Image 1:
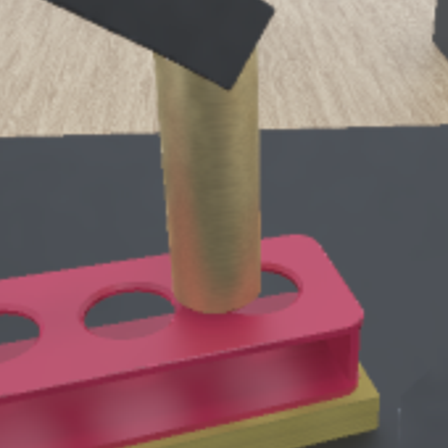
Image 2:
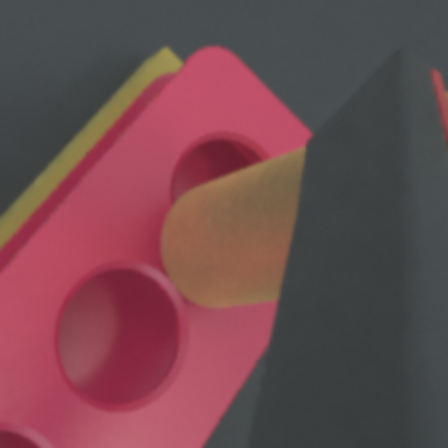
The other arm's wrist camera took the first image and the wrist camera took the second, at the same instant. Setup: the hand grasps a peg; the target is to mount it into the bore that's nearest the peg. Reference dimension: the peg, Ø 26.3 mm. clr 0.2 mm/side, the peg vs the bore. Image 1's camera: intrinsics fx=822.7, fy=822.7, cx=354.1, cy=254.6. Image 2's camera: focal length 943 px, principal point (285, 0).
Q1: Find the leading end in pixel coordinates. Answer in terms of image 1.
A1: (217, 292)

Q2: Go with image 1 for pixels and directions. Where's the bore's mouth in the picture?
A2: (256, 286)

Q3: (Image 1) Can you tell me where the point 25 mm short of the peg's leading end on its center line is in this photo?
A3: (214, 220)

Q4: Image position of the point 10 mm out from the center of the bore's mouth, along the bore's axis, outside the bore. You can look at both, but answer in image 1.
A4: (255, 259)

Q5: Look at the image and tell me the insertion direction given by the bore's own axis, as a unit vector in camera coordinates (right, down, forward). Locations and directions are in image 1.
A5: [-0.05, 0.85, 0.53]

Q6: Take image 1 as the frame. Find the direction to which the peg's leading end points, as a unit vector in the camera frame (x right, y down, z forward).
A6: [-0.05, 0.85, 0.53]

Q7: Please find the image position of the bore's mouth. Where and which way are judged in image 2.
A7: (229, 194)

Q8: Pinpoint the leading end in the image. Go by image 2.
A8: (212, 245)

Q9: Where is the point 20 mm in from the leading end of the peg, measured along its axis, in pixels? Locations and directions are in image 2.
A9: (256, 234)

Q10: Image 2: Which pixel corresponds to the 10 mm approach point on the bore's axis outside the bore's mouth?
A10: (250, 187)

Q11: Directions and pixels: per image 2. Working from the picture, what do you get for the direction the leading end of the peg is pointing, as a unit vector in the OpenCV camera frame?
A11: [-0.51, 0.32, 0.80]

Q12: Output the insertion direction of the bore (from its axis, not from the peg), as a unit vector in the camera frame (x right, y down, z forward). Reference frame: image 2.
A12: [-0.51, 0.32, 0.80]

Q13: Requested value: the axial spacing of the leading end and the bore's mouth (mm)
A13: 2.7

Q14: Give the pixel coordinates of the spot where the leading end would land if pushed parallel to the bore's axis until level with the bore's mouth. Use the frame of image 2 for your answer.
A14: (206, 247)

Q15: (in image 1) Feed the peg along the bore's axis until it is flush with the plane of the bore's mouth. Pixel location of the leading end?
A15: (218, 299)

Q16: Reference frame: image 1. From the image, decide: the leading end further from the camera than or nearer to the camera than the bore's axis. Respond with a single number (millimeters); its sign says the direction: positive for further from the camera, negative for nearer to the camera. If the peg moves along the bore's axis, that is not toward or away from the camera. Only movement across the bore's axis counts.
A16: -6.1

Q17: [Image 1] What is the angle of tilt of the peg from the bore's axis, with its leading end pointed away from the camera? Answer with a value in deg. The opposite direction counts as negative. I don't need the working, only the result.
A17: 0

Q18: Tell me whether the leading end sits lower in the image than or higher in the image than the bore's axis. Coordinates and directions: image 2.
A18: lower

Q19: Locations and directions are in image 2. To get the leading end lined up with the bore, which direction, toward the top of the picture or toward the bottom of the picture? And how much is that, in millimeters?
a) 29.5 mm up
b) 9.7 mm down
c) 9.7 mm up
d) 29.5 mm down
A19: c
